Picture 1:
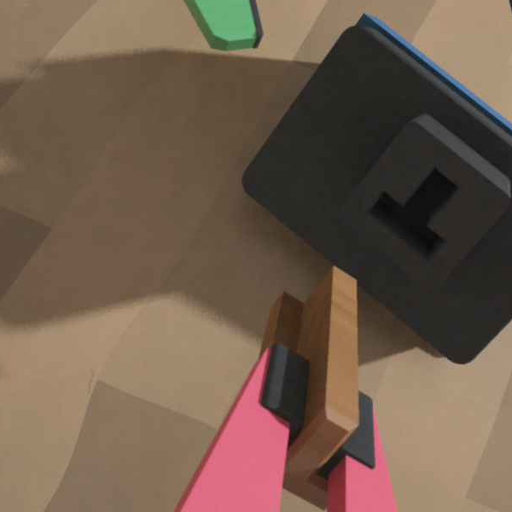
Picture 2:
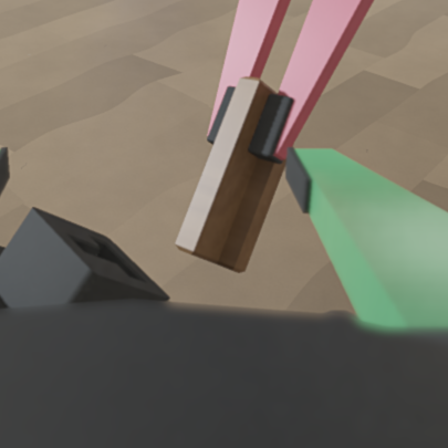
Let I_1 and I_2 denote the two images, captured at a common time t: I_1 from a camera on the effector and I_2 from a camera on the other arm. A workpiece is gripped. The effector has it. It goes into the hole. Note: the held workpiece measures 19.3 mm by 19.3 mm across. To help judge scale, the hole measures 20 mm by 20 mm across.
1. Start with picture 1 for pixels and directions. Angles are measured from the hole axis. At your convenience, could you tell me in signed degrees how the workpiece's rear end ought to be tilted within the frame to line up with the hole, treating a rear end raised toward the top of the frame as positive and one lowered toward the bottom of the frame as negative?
+8°

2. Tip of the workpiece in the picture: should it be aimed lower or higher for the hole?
lower

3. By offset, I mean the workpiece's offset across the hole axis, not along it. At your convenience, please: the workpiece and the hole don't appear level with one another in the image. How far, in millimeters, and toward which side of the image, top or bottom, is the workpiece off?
Toward the bottom, 22.4 mm

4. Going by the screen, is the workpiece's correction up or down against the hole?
The correction is up on the screen.

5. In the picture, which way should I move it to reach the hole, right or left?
right

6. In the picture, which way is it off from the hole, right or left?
left

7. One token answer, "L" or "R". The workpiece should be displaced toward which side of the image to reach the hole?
R

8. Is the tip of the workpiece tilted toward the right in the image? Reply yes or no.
no

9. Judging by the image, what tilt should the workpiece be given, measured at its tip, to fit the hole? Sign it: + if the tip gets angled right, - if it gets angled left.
13°

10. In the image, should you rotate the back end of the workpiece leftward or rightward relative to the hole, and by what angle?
Leftward, 13°
